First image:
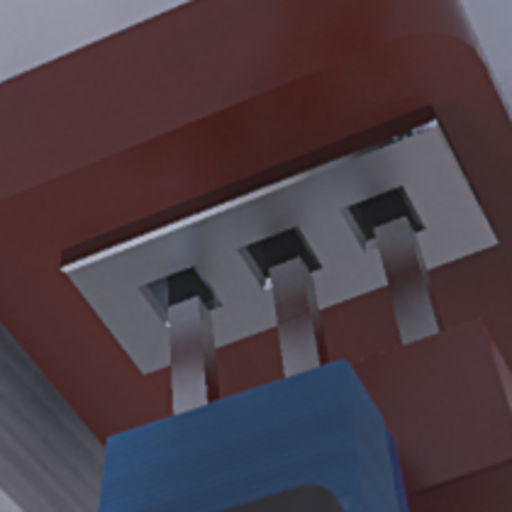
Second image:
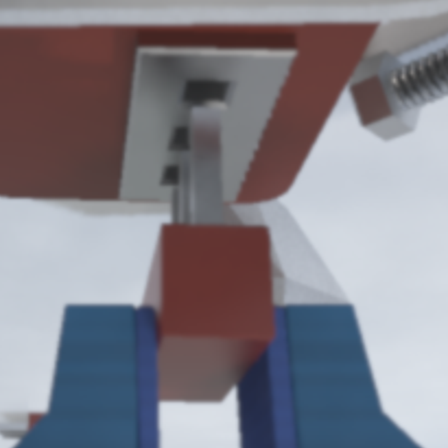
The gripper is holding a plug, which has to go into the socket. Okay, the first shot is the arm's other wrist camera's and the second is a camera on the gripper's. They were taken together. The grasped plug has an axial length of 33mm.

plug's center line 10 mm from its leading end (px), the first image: (304, 350)

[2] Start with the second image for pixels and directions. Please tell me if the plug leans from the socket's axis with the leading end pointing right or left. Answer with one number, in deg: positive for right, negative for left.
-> 0
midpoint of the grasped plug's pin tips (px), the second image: (192, 156)
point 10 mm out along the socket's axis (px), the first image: (292, 333)
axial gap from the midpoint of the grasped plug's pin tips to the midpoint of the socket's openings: 2.4 mm
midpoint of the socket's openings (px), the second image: (194, 139)
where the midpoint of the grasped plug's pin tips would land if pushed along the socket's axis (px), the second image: (192, 142)
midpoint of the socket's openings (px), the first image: (280, 258)
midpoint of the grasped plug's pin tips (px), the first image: (291, 273)
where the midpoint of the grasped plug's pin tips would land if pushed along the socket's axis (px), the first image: (288, 256)
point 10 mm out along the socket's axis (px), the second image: (195, 201)
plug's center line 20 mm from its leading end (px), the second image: (194, 286)

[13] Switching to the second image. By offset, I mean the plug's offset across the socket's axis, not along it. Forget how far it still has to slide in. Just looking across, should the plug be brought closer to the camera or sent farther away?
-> closer

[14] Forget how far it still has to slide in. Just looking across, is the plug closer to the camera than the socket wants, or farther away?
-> farther away
